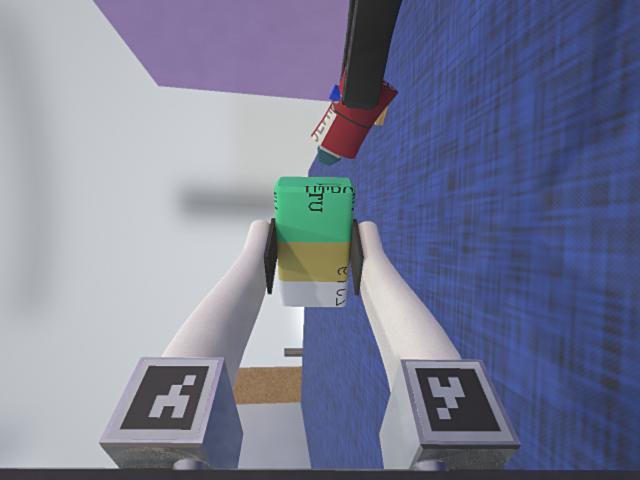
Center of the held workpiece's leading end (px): [324, 163]
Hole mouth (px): [329, 183]
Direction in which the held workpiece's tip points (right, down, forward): [-0.42, 0.58, 0.70]
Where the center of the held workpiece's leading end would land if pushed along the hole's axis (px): [323, 181]
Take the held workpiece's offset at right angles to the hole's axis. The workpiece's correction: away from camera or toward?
Toward the camera.
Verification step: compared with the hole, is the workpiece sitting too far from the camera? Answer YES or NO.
YES
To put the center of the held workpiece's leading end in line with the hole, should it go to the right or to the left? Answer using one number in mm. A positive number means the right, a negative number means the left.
2.4
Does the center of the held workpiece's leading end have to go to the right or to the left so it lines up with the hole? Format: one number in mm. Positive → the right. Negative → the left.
2.4
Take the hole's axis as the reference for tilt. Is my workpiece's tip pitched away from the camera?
Yes.
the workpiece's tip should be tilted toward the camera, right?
yes
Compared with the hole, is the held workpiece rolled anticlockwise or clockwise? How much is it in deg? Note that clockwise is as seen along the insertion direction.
Clockwise, 4.3 degrees
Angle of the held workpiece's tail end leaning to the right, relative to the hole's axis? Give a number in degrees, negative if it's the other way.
24.8
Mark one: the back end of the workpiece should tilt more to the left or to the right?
left
